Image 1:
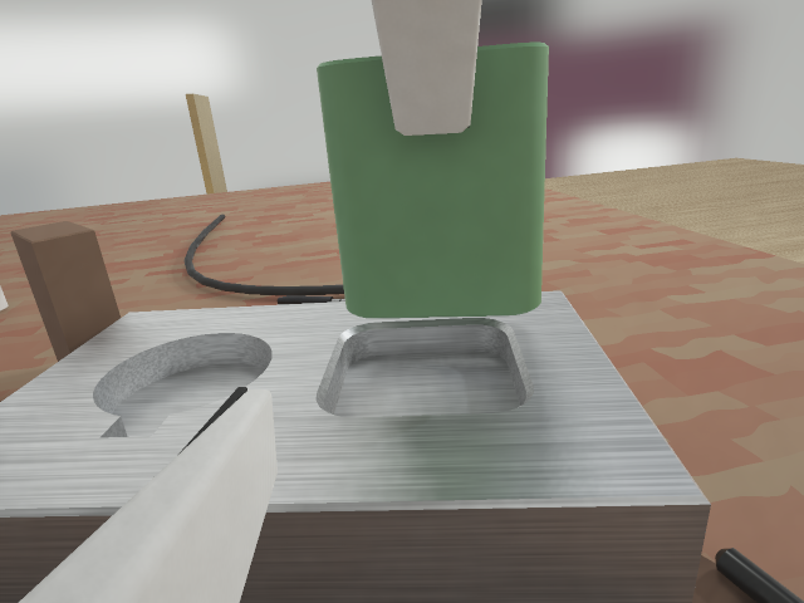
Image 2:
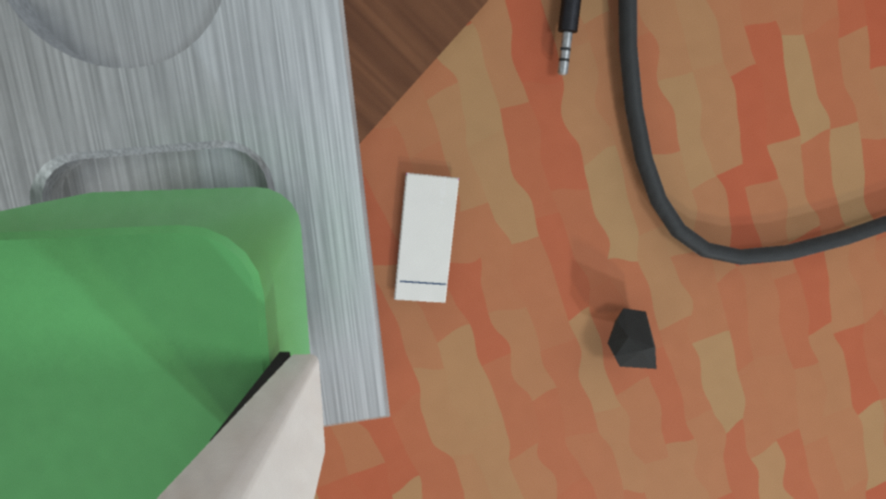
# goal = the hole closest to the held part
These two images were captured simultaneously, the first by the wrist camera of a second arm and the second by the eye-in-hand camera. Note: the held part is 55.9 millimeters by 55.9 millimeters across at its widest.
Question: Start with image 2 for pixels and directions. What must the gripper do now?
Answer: Roll the held part 4° counterclockwise, as seen from its tail end. Shift the held part 10.6 mm left and 6.7 mm up in the image. Then slide it straight in.
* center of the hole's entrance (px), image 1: (423, 359)
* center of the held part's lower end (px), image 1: (444, 283)
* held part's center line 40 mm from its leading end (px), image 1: (438, 154)
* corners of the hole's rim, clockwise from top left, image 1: (347, 325), (503, 318), (533, 407), (315, 414)
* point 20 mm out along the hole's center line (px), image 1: (420, 301)
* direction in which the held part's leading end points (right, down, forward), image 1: [0.07, 0.93, 0.37]
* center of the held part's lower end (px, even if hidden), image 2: (189, 303)
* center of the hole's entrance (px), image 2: (167, 260)
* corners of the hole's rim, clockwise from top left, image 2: (29, 163), (260, 143), (290, 345), (77, 373)
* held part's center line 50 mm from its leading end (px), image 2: (106, 388)
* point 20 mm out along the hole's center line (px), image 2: (142, 276)
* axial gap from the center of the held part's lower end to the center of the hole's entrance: 21.7 mm
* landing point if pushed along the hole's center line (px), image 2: (210, 282)
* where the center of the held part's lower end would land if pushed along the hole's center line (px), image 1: (446, 344)
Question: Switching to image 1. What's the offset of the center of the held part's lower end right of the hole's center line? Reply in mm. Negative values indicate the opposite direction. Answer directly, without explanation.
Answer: 7.7
